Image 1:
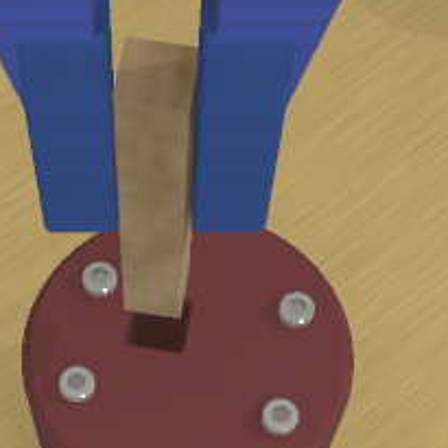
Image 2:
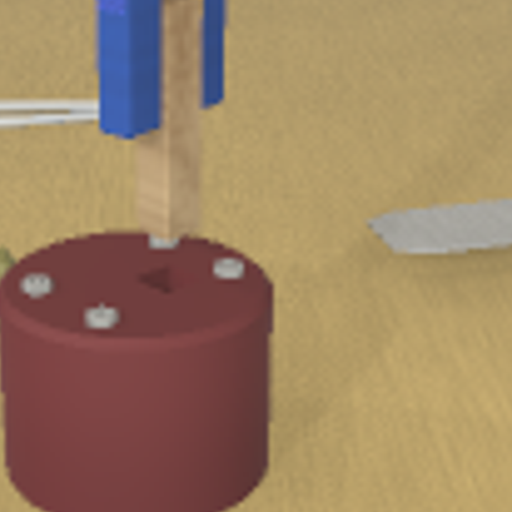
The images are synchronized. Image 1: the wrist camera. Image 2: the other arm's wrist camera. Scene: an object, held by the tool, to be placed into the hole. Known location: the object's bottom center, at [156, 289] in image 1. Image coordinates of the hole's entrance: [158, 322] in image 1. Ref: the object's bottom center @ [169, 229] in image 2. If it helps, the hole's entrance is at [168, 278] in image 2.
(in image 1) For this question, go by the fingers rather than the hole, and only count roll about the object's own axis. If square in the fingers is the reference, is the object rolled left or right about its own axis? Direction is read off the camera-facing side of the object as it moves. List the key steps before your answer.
Across its bottom, its midline runs from [128, 284] to [184, 293]
Square in the fingers, that would run from [127, 289] to [185, 289]
So it's rolled about 10° left
Final answer: Left
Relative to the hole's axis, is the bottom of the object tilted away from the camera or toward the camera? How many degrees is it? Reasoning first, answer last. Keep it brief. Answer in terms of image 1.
If it were straight, the object would be seen about 31° from end-on
It's seen about 31° from end-on
Its upper end leans 31 - 31 = 0°
Final answer: 0°
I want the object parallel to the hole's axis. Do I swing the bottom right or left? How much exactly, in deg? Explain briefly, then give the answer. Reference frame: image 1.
Bottom at [156, 289]
30 mm back along its center line: [156, 149]
If it were straight, that would be at [157, 150]
The difference has a component of 0.4 px left
At about 8.71 px/mm, that's 0.4 / 8.71 = 0.0 mm
Its upper end leans asin(0.0 / 30) = 0° that way
Final answer: 0°
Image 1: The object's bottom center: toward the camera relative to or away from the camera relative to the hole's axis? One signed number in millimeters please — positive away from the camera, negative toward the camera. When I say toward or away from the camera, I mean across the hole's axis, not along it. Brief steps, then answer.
Image 1: bottom at [156, 289], hole at [158, 322]
Image 2: bottom at [169, 229], hole at [168, 278]
Let g be the gap along the axis, d the offset away from image 1's camera, and s the offset to the right in image 1
s ≈ -0.3 mm
In image 1 it looks 4.7 mm out along the axis: 0.49 g + 0.87 d = 4.7
In image 2 it looks 8.9 mm out along the axis: 0.91 g - 0.26 d - 0.32 s = 8.9
Solving: g = 9.7 mm, d = 0.0 mm
Final answer: 0.0
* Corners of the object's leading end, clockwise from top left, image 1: [133, 260], [189, 268], [180, 318], [123, 309]
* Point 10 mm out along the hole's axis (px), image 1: [158, 287]
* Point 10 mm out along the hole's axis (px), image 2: [168, 227]
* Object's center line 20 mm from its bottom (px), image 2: [169, 121]
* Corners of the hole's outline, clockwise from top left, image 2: [133, 278], [170, 264], [203, 279], [166, 293]
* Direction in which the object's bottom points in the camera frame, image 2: [-0.02, 0.88, 0.47]
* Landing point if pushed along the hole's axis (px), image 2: [169, 278]
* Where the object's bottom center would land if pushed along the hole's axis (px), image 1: [156, 322]
